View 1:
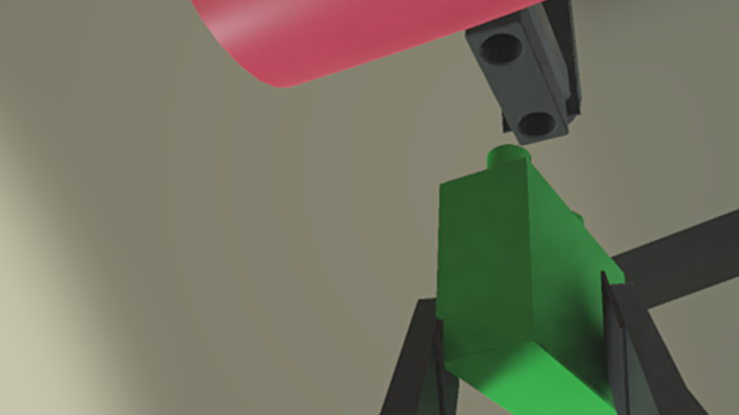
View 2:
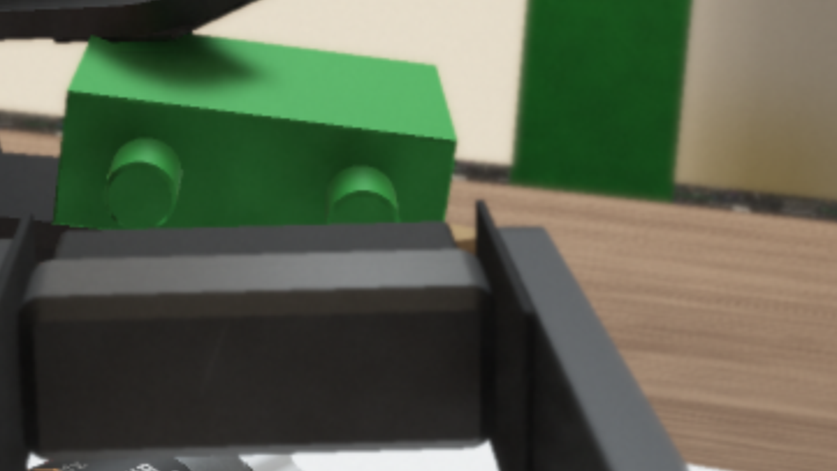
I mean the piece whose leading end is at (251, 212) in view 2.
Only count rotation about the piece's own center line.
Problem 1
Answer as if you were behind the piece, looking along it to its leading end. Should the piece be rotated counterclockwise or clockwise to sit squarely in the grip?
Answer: clockwise
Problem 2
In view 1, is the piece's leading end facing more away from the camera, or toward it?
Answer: away
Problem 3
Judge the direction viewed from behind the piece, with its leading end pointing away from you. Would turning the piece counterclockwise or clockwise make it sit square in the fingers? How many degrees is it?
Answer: clockwise, 23.7 deg
